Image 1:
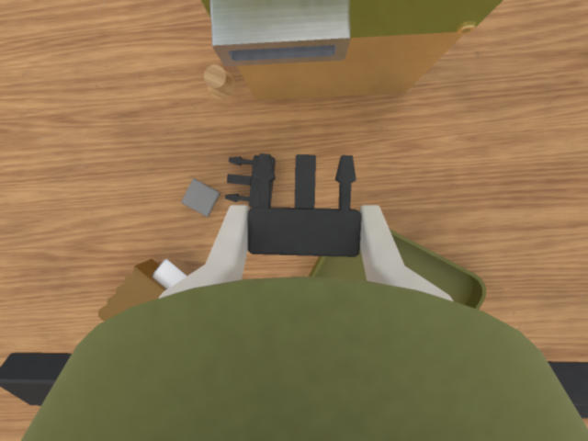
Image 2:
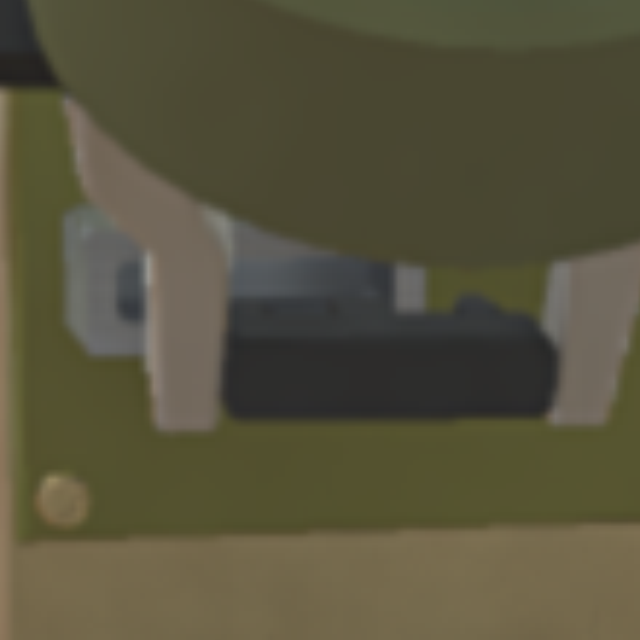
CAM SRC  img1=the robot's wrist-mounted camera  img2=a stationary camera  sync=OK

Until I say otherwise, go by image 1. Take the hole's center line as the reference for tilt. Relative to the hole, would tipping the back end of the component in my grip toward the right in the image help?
Yes

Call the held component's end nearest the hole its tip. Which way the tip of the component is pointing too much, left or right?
It points too much to the right.

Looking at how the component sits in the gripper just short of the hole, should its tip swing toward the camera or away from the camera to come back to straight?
Its tip should swing 2° away from the camera.

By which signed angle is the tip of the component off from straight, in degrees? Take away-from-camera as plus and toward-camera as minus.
-2°

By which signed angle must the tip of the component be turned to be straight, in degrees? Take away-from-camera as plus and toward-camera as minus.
+2°

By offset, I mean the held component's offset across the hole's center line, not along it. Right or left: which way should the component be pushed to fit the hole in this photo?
It should be pushed to the left.

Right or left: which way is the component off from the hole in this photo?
It's off to the right.

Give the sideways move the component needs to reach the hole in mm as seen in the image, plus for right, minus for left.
-6 mm

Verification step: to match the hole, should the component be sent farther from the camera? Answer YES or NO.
YES
